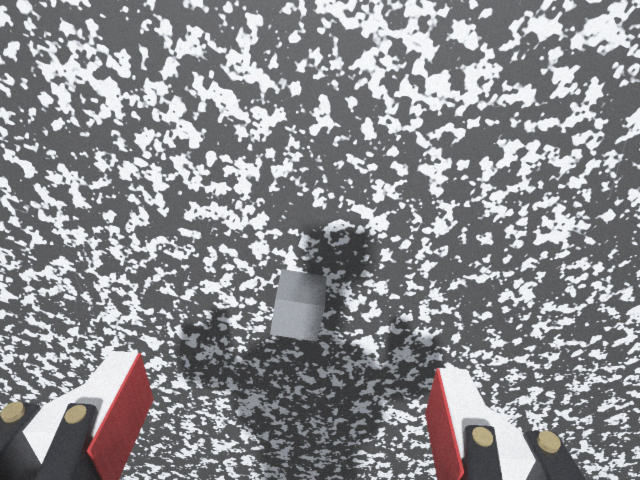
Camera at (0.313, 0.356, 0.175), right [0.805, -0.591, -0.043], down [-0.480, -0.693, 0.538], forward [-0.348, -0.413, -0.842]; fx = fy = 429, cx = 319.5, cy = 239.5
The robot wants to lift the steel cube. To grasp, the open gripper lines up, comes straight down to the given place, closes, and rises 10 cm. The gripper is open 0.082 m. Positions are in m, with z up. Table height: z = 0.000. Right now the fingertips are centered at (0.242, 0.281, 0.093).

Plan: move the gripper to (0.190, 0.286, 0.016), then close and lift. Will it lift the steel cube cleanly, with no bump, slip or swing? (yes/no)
no
